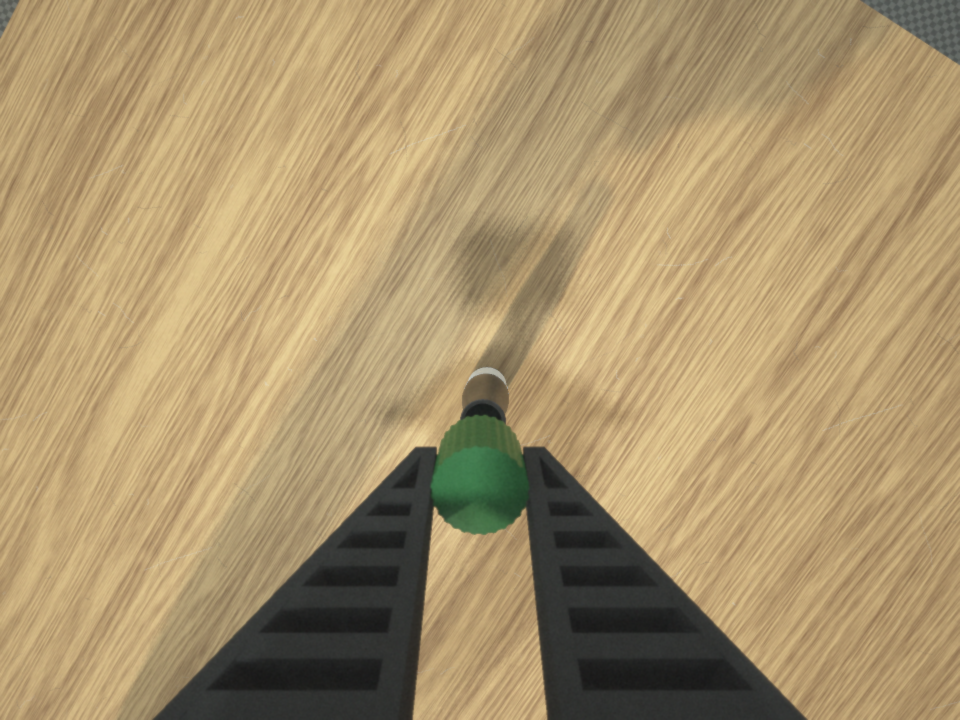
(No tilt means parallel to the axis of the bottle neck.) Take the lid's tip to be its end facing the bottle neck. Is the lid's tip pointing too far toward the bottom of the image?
No
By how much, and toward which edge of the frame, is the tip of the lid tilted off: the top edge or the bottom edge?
9° toward the top edge
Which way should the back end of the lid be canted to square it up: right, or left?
It should be canted left.
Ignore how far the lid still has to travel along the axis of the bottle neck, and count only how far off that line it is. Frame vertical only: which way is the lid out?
Toward the bottom
